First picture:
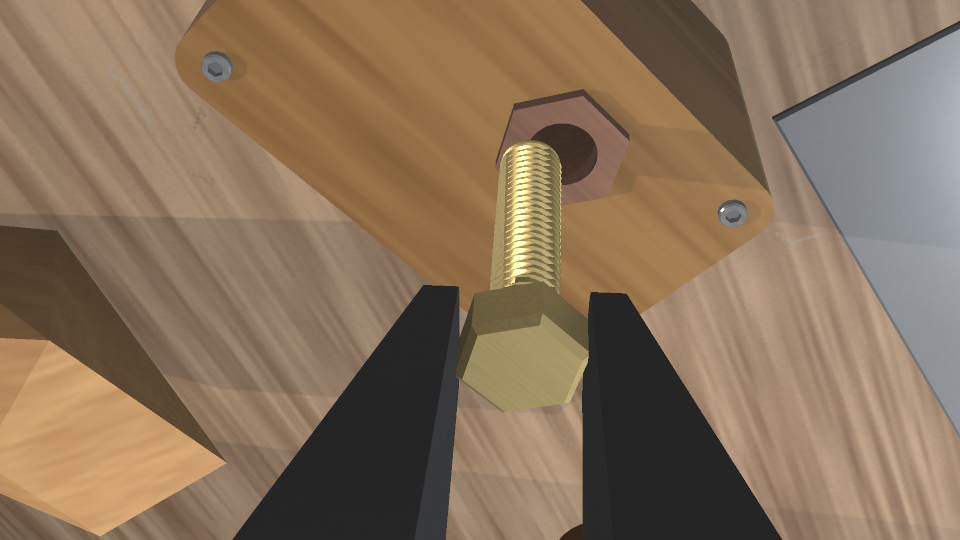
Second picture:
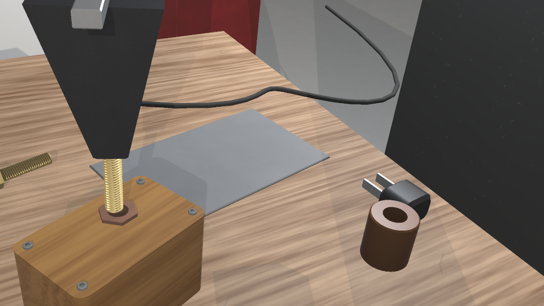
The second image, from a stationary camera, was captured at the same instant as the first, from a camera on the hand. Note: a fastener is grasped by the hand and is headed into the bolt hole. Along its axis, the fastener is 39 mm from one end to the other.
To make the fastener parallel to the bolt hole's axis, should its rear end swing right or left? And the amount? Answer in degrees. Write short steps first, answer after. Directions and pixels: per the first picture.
Leading end at (530, 164)
30 mm back along its center line: (524, 315)
If it were straight, that would be at (524, 311)
The difference has a component of 0.4 px left
At about 9.34 px/mm, that's 0.4 / 9.34 = 0.0 mm
Its rear end leans asin(0.0 / 30) = 0° that way
Final answer: 0 degrees

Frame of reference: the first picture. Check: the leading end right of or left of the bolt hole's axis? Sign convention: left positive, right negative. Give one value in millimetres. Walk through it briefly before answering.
Leading end at (530, 164), bolt hole at (561, 154)
Gap along the axis ≈ 4.7 mm
Pushed straight in, it lands at (531, 146)
Its miss has a component of 30.5 px left
Scale that way ≈ 7.56 px/mm
Offset = 30.5 / 7.56 = 4.0 mm
Final answer: 4.0

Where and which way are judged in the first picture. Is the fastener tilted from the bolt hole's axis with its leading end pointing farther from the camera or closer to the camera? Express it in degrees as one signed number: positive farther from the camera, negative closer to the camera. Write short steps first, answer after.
Leading end at (530, 164)
30 mm back along its center line: (524, 315)
If it were straight, that would be at (524, 311)
The difference has a component of 3.8 px farther from the camera
At about 7.24 px/mm, that's 3.8 / 7.24 = 0.5 mm
Its rear end leans asin(0.5 / 30) = 1° that way, so its leading end points closer to the camera
Final answer: -1

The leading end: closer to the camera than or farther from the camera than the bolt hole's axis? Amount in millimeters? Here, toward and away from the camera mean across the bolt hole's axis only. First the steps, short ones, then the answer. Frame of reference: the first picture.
The first picture: leading end at (530, 164), bolt hole at (561, 154)
The second picture: leading end at (114, 208), bolt hole at (117, 210)
Let g be the gap along the axis, d the offset away from the first picture's camera, and s the offset to the right in the first picture
s ≈ -4.0 mm
In the first picture it looks 1.2 mm out along the axis: 0.51 g + 0.86 d + 0.02 s = 1.2
In the second picture it looks 1.2 mm out along the axis: 0.78 g - 0.05 d + 0.62 s = 1.2
Solving: g = 4.6 mm, d = -1.3 mm
Final answer: closer, 1.3 mm
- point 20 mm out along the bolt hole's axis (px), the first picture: (561, 242)
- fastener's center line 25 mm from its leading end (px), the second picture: (112, 161)
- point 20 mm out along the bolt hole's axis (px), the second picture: (116, 174)
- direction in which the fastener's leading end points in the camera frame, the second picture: [-0.12, 0.83, 0.54]
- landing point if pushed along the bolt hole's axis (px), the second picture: (114, 216)

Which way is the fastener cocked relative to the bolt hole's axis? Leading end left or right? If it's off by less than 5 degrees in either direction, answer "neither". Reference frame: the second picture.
neither

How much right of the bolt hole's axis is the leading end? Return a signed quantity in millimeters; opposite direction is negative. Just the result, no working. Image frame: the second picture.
-1.6

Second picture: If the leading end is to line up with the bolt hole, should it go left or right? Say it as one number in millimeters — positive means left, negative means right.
-1.6
